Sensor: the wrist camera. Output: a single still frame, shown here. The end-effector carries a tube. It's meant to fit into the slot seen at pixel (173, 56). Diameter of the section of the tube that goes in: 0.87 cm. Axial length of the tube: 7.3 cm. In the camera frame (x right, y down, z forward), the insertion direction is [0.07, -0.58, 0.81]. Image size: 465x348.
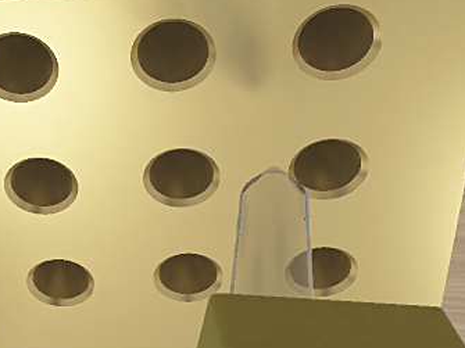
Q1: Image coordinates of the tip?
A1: (274, 172)
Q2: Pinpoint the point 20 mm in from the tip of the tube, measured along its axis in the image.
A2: (272, 258)
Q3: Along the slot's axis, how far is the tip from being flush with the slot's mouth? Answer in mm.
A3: 10.9 mm
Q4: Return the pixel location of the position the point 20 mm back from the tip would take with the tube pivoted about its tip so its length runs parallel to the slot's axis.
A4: (298, 281)
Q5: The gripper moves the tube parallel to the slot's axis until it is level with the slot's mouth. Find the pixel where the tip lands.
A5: (264, 125)
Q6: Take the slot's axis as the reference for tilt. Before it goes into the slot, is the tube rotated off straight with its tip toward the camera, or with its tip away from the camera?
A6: It's rotated with its tip away from the camera.
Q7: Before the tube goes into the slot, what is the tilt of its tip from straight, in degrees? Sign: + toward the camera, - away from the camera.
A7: -10.9°
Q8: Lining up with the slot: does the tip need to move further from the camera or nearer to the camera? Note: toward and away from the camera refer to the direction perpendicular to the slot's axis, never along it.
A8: Nearer
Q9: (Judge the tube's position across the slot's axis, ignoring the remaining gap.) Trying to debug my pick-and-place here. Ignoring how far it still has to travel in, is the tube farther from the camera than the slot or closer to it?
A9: Farther
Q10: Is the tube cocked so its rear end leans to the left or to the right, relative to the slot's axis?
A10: Left
